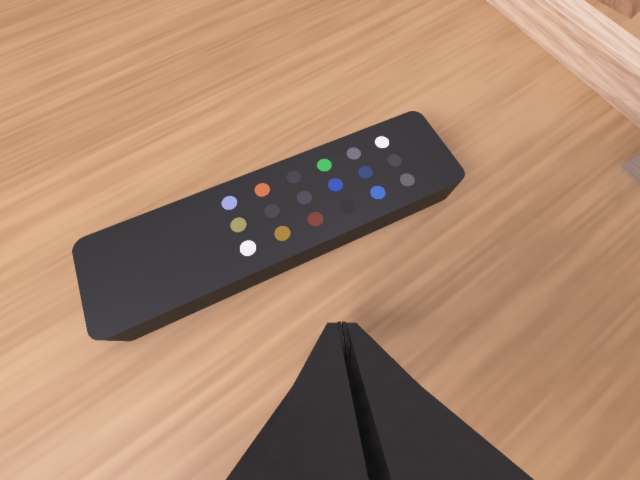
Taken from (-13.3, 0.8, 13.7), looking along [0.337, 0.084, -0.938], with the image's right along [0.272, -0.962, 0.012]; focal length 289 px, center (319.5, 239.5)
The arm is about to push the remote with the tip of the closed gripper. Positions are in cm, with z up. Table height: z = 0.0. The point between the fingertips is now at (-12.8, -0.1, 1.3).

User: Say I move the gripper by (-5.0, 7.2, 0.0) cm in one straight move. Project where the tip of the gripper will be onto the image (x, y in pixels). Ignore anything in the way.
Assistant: (118, 421)

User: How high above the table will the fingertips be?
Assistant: 1.3 cm

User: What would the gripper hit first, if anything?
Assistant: Nothing
